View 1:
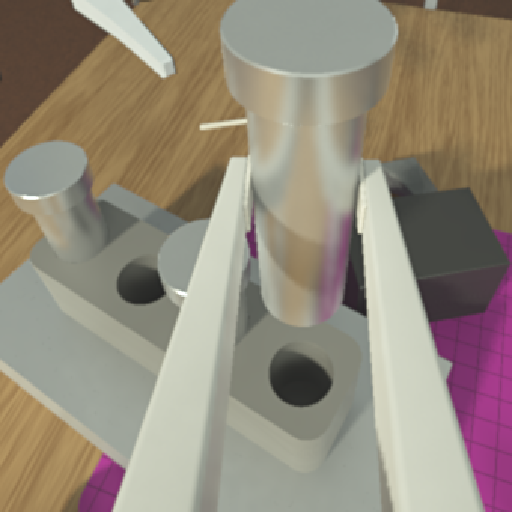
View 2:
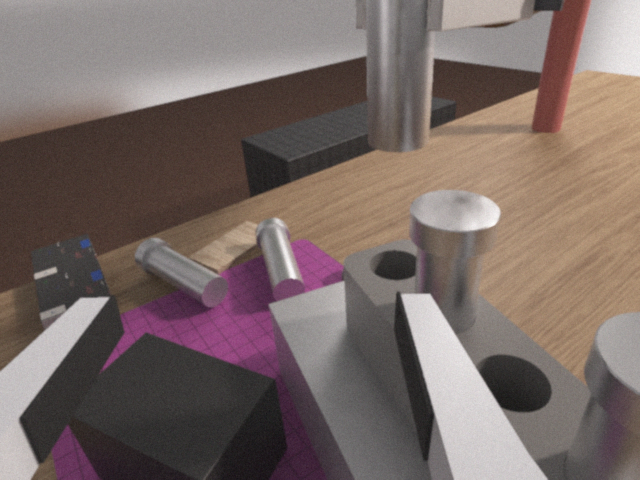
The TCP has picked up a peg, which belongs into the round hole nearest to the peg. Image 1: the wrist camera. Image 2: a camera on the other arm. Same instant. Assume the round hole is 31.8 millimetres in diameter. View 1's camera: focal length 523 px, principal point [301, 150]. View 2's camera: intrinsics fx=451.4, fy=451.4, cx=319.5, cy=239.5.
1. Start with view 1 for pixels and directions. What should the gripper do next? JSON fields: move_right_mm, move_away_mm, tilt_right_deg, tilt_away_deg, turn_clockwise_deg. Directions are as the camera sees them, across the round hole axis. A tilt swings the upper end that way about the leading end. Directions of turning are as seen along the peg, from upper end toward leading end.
{"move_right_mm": 0.1, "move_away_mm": -0.3, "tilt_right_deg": 0, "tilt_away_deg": 0, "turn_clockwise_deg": 0}
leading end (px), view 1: [302, 287]
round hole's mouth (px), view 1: [301, 372]
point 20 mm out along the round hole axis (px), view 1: [301, 354]
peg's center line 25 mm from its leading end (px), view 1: [303, 249]
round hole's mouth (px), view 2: [395, 264]
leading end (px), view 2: [398, 141]
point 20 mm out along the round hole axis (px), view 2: [395, 236]
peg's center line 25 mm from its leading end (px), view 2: [399, 92]
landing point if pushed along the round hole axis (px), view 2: [395, 264]
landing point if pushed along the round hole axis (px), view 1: [301, 371]
